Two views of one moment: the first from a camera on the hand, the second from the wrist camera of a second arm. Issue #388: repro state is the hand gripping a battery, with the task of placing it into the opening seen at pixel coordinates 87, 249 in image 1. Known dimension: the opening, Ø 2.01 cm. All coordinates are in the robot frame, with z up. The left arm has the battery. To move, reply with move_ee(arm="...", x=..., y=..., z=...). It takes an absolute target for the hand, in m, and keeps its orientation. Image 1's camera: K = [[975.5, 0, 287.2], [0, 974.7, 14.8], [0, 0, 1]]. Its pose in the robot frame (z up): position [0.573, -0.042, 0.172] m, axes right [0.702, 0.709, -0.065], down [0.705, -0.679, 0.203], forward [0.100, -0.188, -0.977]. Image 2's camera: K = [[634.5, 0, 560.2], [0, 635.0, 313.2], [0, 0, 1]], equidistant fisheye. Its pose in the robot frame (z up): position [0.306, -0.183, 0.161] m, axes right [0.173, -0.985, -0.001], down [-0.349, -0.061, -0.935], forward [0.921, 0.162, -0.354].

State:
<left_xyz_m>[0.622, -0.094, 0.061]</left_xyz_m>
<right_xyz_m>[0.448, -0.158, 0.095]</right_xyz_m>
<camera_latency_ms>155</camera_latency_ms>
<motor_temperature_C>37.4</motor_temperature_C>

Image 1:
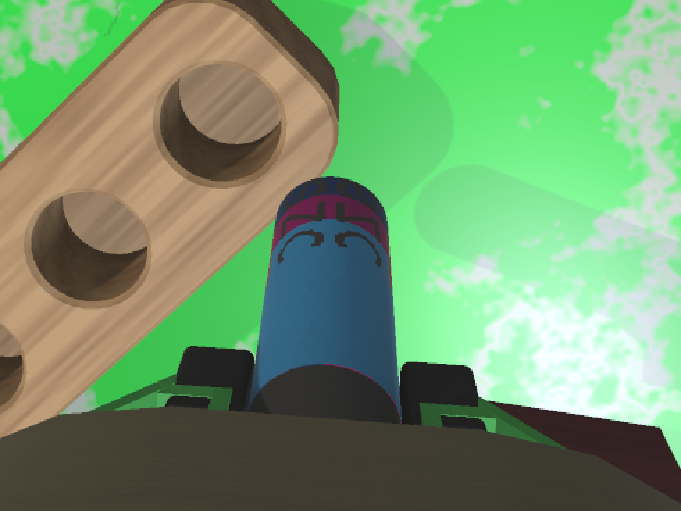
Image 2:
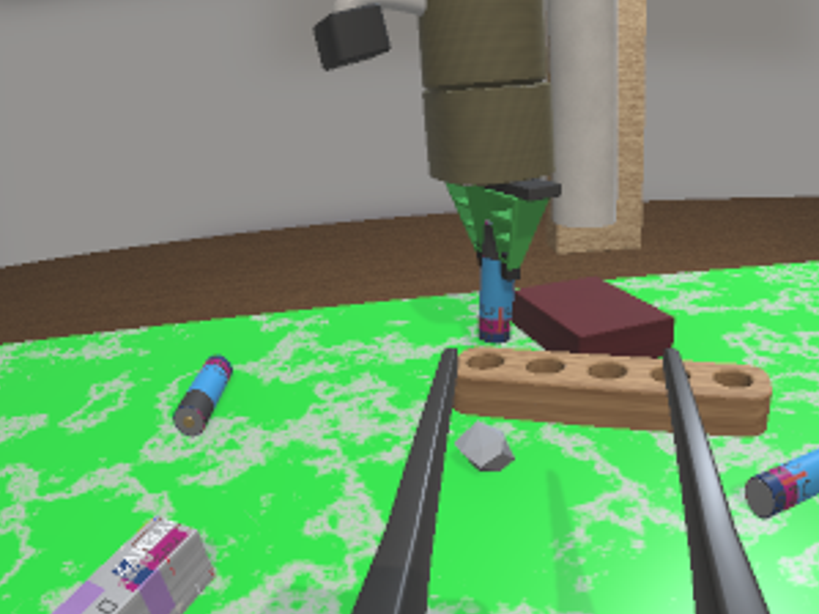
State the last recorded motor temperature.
37.4 C
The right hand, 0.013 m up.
move_ee(arm="right", x=0.448, y=-0.158, z=0.108)
